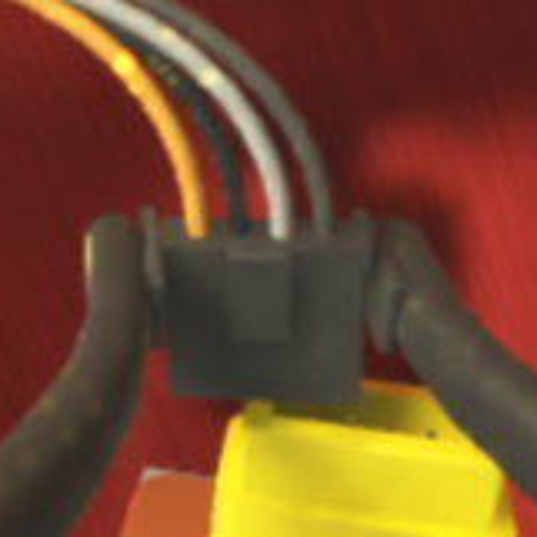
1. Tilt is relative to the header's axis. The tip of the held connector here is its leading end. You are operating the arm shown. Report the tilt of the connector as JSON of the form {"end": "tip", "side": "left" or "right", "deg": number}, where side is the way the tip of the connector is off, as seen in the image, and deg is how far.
{"end": "tip", "side": "right", "deg": 6.0}
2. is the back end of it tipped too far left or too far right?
left
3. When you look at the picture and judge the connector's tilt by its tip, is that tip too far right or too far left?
The tip is too far right.
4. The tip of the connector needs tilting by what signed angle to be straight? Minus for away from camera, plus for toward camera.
+2.0°
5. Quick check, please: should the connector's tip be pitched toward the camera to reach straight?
Yes
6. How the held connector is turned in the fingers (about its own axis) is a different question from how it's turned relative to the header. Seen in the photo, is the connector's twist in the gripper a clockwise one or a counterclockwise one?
It's a clockwise twist.
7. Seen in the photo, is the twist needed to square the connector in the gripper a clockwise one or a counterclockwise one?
It's a counterclockwise twist.
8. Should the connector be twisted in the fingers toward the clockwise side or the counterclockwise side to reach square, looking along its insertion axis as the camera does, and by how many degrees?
the counterclockwise side, 12.9 degrees
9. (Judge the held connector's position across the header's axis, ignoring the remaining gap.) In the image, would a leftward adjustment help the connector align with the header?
No
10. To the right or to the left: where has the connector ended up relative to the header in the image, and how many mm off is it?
To the left, 11 mm
